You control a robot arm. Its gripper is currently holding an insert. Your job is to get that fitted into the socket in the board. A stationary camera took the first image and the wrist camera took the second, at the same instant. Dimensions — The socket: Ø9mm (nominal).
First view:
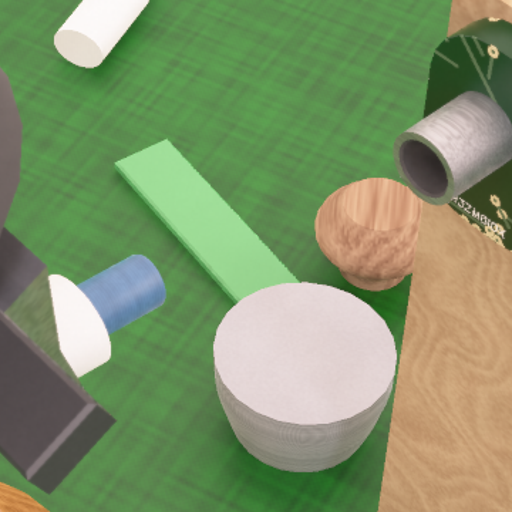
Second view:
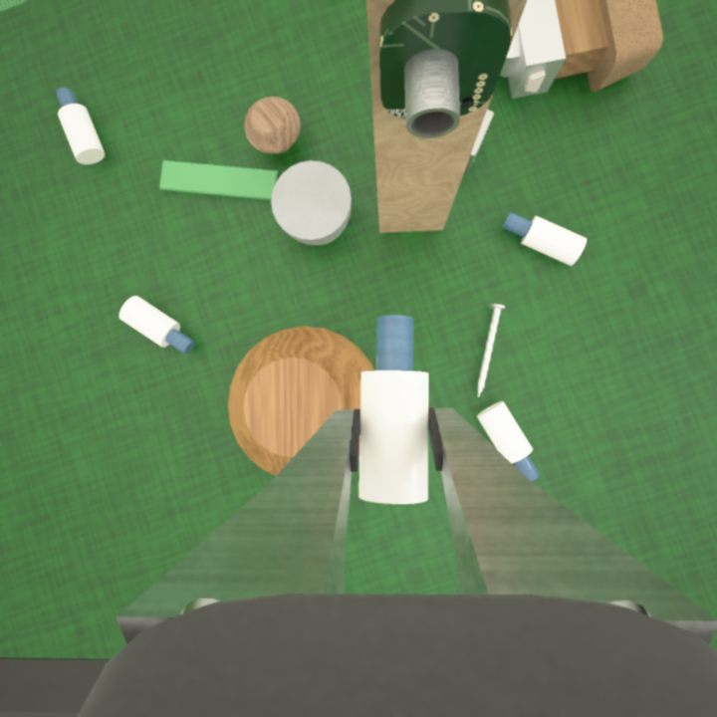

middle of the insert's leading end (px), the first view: [148, 279]
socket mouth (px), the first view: [423, 168]
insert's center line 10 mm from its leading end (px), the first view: [92, 310]
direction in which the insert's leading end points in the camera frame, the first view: [0.79, -0.42, 0.44]
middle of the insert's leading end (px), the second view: [395, 318]
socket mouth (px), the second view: [432, 124]
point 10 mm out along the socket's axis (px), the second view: [433, 166]
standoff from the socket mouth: 45 mm
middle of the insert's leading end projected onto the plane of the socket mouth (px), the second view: [390, 124]
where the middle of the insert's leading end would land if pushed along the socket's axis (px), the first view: [376, 131]
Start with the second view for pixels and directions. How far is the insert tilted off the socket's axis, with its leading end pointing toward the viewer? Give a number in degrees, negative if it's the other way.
-3.4
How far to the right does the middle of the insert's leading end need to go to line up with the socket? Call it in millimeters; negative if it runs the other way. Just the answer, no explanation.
+10
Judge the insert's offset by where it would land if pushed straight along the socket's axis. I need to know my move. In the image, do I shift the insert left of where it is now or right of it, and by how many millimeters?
Right of it, 10 mm
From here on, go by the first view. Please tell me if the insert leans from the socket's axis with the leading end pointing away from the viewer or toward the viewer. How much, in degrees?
away, 1.6°
